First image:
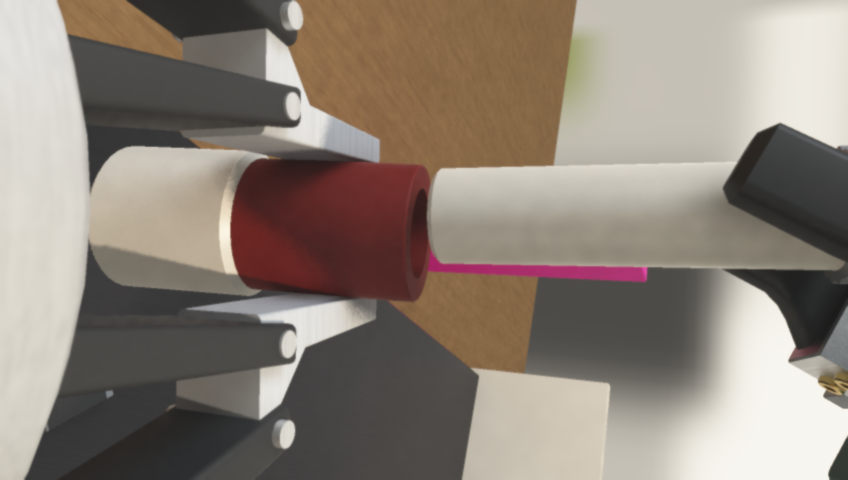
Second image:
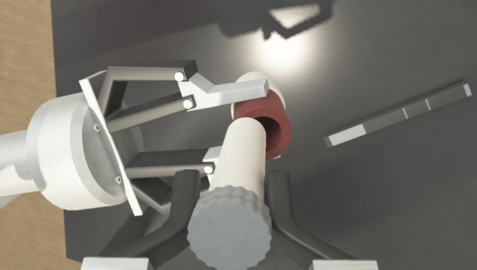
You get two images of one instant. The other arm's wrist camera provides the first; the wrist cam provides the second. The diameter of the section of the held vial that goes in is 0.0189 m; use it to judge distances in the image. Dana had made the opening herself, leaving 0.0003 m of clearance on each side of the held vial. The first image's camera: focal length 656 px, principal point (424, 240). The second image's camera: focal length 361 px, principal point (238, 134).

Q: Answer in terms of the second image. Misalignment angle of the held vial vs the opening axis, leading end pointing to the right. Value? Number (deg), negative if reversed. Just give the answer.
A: +5

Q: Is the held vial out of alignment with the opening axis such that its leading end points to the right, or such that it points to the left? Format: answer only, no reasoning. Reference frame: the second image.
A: right

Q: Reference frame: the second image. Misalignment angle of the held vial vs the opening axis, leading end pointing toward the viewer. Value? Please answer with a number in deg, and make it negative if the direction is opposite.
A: -3

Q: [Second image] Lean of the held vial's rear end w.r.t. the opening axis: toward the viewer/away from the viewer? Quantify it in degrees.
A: 3° toward

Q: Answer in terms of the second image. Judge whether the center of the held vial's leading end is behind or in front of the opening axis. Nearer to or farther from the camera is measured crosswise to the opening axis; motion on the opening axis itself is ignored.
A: in front

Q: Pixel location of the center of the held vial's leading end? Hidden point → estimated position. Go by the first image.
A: (438, 216)

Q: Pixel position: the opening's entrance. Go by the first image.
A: (420, 233)

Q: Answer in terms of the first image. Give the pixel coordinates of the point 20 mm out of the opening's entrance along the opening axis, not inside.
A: (514, 239)

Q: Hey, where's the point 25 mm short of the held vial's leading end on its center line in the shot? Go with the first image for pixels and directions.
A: (565, 215)

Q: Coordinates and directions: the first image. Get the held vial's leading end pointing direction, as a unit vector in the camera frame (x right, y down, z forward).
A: [-0.96, -0.01, 0.27]

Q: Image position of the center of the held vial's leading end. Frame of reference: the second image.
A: (246, 135)

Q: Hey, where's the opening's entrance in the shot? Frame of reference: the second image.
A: (262, 134)

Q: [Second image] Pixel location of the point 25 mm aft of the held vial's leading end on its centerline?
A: (242, 156)

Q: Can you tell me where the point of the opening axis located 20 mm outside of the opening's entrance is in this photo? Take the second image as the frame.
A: (265, 152)

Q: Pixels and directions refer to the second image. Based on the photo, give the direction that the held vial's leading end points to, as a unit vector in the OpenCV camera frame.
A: [0.08, -0.36, 0.93]

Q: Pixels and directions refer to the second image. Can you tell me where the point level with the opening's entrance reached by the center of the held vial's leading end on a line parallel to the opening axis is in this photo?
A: (246, 131)

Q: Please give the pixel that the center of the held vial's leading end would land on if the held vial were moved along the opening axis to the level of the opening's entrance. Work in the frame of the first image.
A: (414, 214)

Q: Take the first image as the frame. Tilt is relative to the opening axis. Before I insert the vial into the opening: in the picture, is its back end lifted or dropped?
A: Lifted

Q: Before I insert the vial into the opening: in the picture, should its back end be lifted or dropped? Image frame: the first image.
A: Dropped
